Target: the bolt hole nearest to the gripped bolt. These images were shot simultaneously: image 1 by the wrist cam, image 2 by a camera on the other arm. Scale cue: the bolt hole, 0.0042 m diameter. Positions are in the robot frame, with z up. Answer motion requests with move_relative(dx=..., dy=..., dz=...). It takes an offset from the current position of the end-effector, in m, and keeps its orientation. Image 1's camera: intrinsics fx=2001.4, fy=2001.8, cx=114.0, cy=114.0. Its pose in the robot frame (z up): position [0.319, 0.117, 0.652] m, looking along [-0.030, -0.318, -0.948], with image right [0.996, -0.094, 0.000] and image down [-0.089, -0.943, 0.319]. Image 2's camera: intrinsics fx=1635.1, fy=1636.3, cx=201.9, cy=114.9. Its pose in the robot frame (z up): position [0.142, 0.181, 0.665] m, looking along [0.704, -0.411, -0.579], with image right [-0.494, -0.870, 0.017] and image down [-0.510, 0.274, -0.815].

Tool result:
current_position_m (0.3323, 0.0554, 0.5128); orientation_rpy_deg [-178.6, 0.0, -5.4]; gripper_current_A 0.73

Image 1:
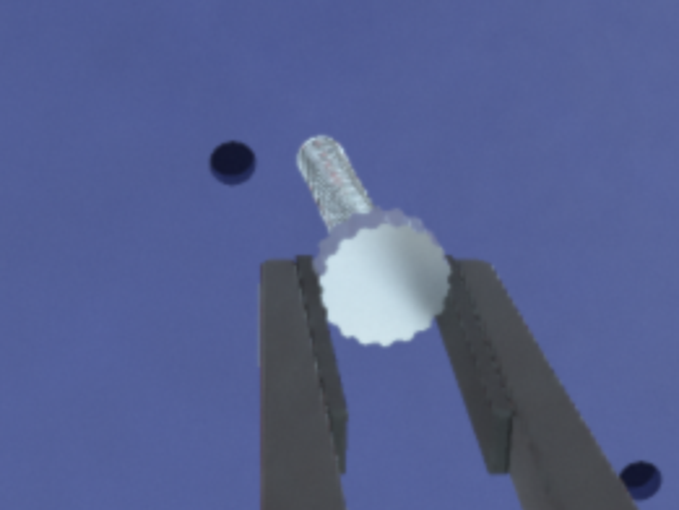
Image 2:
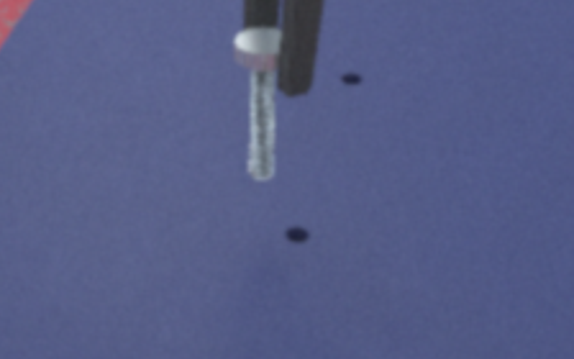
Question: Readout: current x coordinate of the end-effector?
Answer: 0.3323
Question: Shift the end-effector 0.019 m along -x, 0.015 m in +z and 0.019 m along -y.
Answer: move_relative(dx=-0.0190, dy=-0.0190, dz=0.0150)
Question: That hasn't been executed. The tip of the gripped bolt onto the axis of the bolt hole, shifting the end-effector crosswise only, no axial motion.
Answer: move_relative(dx=-0.0071, dy=-0.0034, dz=0.0000)
